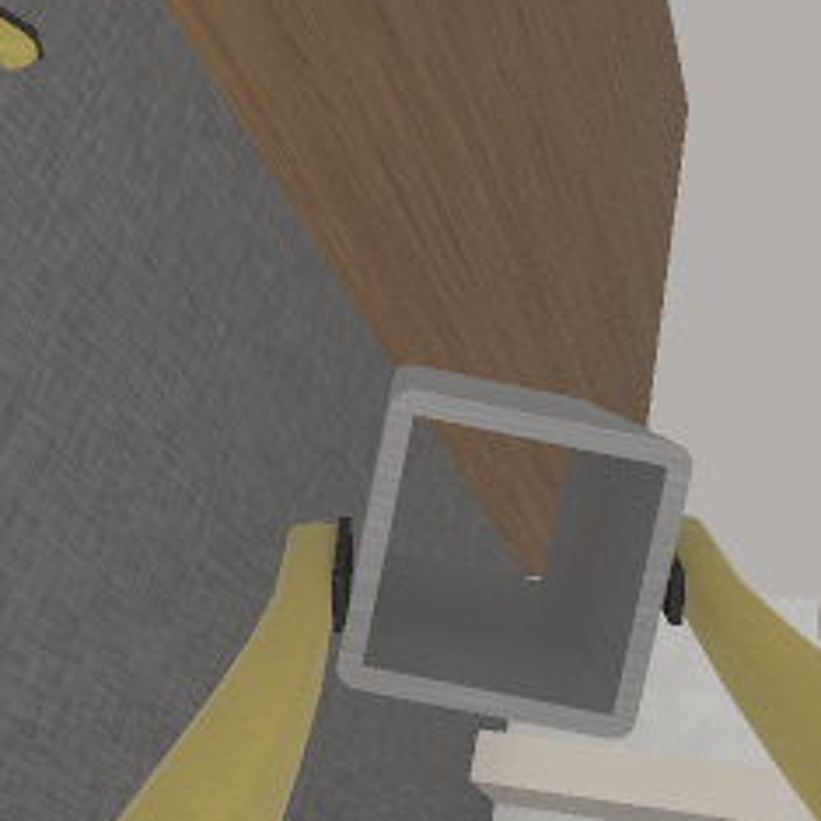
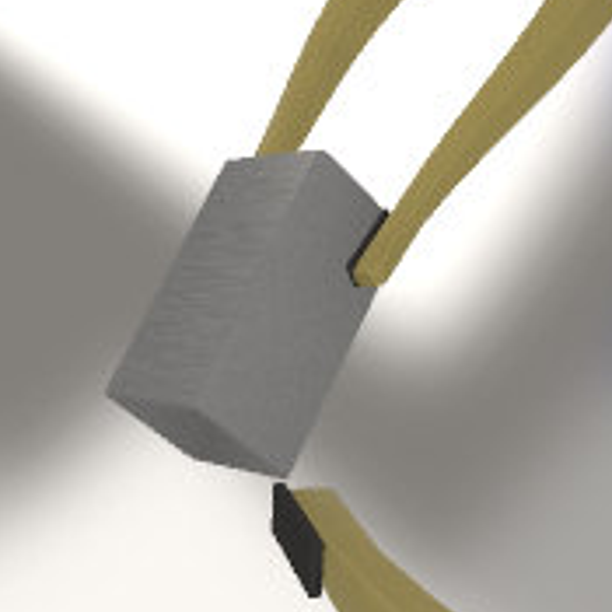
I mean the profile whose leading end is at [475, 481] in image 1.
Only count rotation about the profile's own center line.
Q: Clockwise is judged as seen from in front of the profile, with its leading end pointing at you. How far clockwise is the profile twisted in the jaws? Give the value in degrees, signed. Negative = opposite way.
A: -13

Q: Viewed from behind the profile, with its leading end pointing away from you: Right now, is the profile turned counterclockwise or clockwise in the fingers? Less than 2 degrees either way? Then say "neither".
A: clockwise

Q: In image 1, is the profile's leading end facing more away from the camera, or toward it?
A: away
